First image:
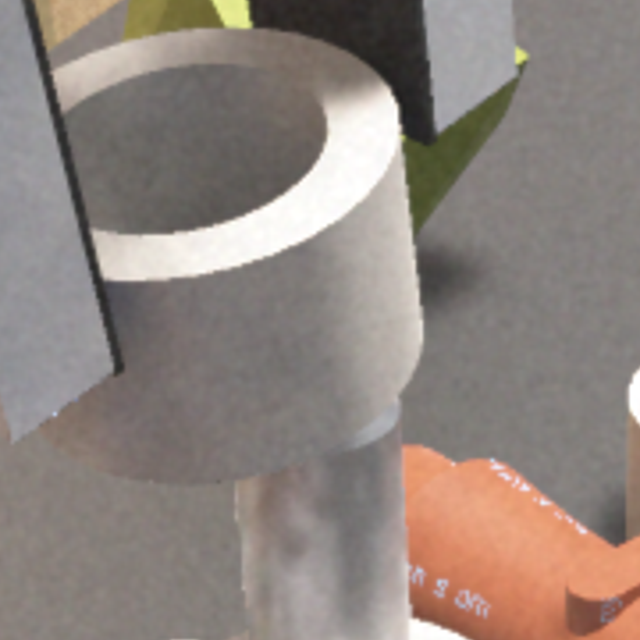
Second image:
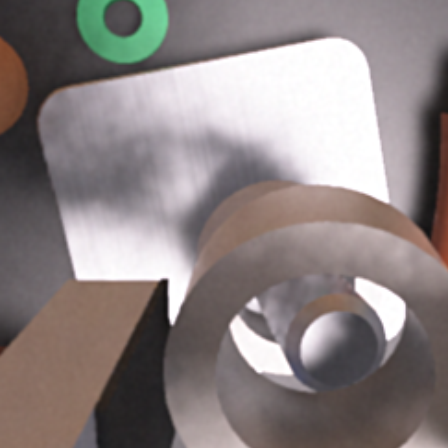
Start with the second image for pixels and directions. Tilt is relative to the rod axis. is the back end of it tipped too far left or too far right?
left
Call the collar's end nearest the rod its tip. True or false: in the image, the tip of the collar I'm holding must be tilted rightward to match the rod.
False
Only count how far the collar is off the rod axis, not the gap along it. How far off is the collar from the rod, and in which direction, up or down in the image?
6.7 mm up
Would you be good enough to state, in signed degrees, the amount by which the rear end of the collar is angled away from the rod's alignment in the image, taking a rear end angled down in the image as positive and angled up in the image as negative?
+4°
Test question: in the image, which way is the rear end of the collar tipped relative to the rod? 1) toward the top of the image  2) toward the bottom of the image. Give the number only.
2
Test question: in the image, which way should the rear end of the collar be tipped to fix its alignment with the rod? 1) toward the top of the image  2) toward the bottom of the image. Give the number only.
1
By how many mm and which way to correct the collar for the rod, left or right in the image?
4.1 mm right
